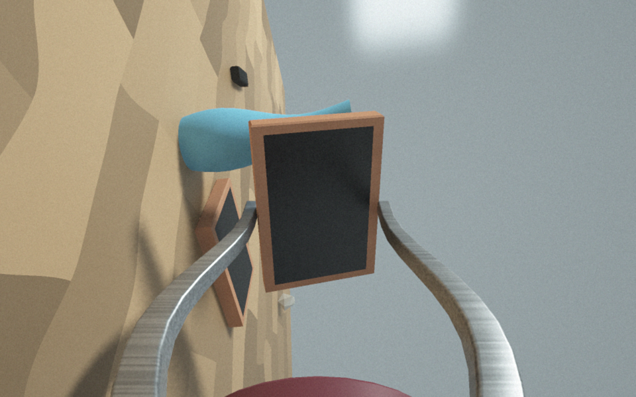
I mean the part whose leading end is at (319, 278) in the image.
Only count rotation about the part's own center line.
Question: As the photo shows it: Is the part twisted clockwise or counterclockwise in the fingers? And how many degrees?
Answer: Counterclockwise, 15.0 degrees
